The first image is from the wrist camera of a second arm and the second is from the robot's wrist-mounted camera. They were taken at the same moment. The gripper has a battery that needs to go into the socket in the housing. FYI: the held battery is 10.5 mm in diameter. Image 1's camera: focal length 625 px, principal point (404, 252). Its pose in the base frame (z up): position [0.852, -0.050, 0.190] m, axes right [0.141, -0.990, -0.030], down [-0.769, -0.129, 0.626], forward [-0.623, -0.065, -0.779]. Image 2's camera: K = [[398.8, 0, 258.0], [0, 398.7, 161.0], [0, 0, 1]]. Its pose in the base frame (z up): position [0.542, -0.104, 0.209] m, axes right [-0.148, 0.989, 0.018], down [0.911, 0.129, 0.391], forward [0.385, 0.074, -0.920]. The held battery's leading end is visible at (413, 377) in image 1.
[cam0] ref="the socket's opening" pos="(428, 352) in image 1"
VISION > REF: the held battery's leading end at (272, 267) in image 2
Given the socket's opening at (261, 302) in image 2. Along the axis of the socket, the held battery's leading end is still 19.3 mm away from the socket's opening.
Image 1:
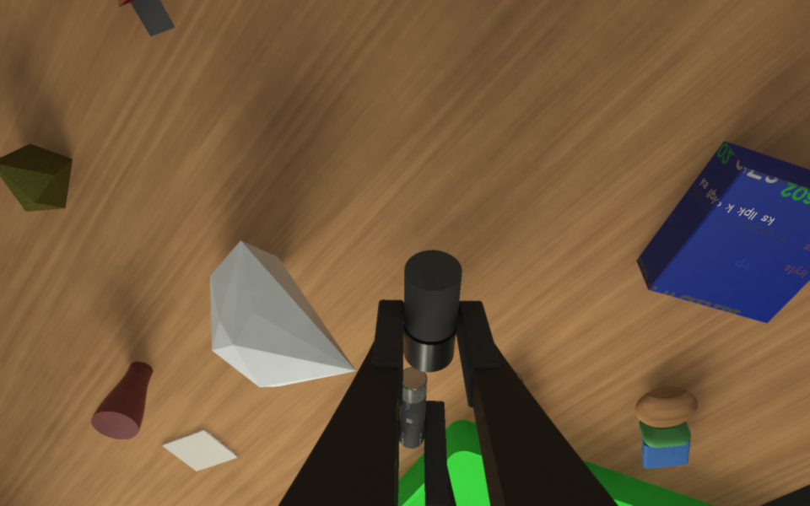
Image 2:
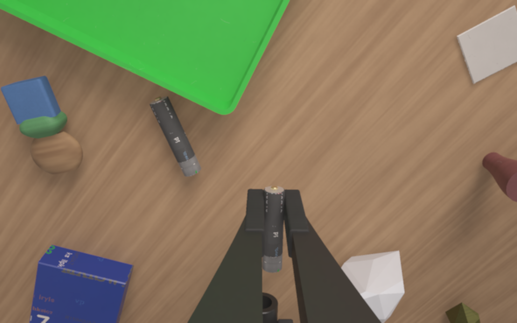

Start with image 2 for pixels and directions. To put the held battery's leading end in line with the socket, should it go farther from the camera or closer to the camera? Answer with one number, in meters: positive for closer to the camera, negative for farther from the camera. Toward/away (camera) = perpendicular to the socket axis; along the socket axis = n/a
0.003
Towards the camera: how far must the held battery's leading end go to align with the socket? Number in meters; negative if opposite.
0.003
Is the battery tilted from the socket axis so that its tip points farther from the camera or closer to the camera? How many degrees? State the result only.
1° closer
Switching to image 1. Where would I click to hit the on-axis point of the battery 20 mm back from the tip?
(412, 406)
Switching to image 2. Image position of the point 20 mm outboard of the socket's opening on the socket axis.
(262, 269)
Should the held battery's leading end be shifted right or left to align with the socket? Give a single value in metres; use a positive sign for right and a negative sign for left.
-0.005
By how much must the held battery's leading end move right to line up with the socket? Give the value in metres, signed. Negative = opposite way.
-0.005
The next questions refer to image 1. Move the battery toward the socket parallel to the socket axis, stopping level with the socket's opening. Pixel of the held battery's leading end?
(414, 345)
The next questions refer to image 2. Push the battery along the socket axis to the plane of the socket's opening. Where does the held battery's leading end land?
(271, 298)
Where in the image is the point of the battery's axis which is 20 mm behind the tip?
(273, 233)
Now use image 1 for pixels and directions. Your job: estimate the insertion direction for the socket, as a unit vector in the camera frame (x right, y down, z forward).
[0.01, -0.73, -0.69]
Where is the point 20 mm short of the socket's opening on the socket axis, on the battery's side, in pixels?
(426, 385)
